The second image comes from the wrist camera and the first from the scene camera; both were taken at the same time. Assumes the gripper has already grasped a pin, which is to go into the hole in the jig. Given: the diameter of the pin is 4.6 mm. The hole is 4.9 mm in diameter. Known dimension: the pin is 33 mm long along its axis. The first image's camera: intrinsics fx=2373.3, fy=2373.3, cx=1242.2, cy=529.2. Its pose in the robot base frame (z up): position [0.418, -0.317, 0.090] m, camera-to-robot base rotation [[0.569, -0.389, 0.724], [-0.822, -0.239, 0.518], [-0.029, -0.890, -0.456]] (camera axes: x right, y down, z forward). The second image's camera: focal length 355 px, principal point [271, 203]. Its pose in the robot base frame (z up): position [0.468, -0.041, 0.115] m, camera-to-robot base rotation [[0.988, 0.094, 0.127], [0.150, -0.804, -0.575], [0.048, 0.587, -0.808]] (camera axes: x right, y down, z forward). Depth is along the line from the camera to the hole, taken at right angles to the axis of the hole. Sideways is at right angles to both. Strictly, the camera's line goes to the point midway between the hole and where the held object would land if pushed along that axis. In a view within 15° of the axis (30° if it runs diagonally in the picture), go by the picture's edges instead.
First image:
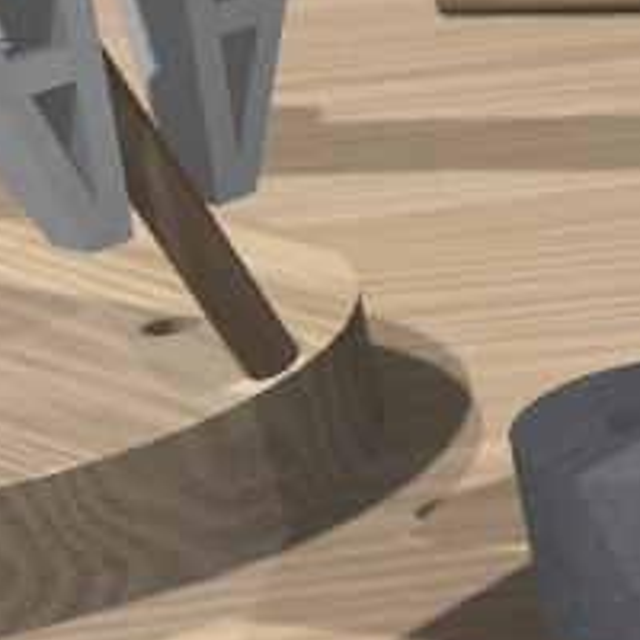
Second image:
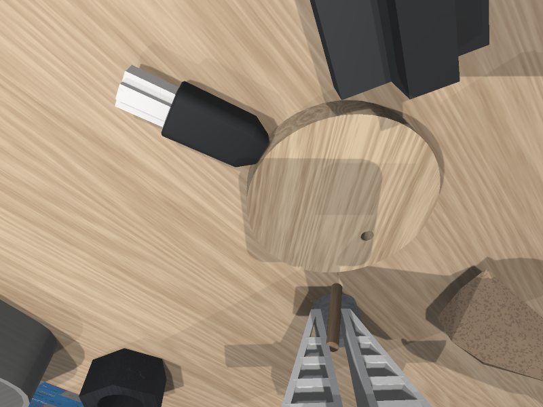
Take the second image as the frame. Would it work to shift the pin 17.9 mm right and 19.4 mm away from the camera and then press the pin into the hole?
No. That move goes the wrong way. Swing the pin's rear end 11° right and 15° away from the camera, pivoting on its leading end. Shift the pin 17.9 mm right and 19.4 mm toward the camera. Then slide it straight in.
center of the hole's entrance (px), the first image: [171, 323]
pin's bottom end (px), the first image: [274, 366]
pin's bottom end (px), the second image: [336, 287]
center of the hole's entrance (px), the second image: [367, 236]
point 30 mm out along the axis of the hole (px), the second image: [392, 298]
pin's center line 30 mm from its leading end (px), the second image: [332, 341]
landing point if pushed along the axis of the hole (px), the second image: [335, 279]
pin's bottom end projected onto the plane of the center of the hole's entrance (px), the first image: [285, 410]
